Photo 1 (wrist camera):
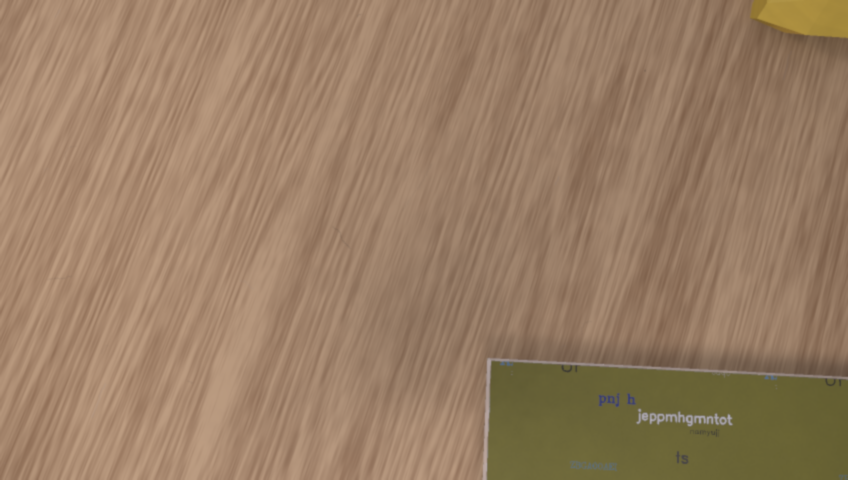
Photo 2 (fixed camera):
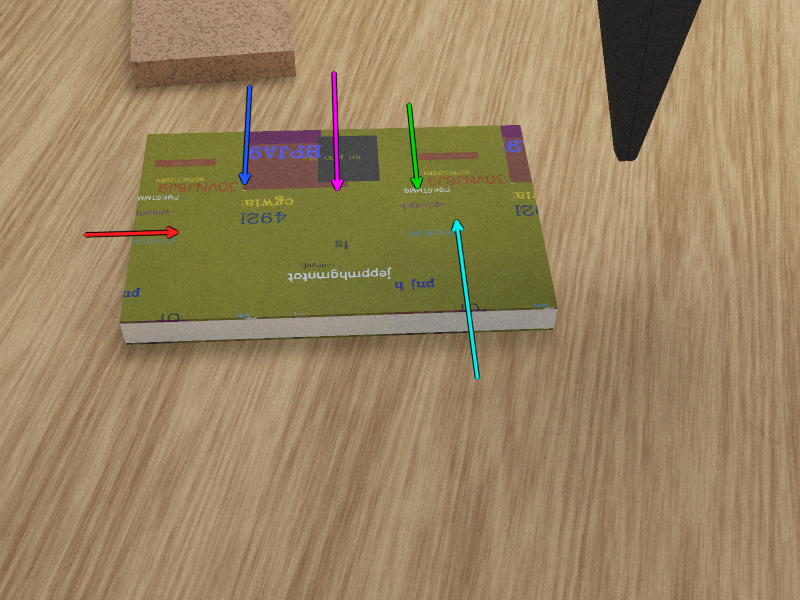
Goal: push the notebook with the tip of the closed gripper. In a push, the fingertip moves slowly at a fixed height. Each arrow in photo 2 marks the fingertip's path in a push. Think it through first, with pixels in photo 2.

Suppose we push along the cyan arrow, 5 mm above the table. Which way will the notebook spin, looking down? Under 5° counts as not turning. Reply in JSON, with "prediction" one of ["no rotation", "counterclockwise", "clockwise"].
Center of mass: (338, 226)
Path: (477, 377) to (456, 221)
Looking along the push, its line passes 39 mm right of the center of mass.
Pushing on the right turns it counterclockwise.
Answer: {"prediction": "counterclockwise"}
